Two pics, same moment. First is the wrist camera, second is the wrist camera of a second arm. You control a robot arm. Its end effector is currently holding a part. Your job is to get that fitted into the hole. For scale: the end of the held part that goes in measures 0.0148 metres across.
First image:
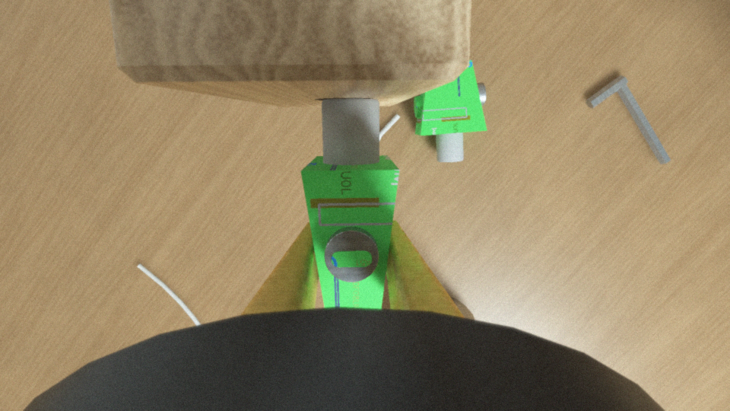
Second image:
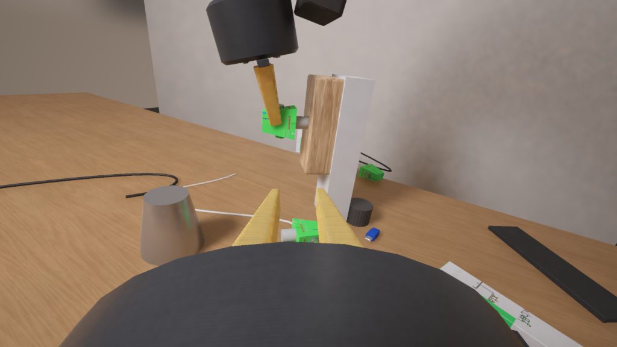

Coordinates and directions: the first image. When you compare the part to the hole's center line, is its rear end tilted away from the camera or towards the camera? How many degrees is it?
0 degrees

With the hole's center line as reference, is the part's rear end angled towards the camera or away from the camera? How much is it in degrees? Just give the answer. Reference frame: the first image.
0 degrees
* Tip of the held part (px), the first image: (350, 100)
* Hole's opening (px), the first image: (344, 99)
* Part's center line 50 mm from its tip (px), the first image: (353, 283)
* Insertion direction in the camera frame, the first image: [-0.01, -0.98, -0.19]
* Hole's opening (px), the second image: (307, 122)
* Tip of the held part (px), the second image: (307, 123)
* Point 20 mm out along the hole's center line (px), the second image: (290, 121)
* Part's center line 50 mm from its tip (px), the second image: (264, 120)
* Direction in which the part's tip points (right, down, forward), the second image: [0.98, 0.01, 0.22]
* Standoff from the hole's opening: 0.1 mm
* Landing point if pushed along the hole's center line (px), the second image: (307, 123)
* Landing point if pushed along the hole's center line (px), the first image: (350, 99)

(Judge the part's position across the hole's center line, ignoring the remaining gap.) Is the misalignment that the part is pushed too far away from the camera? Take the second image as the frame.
No
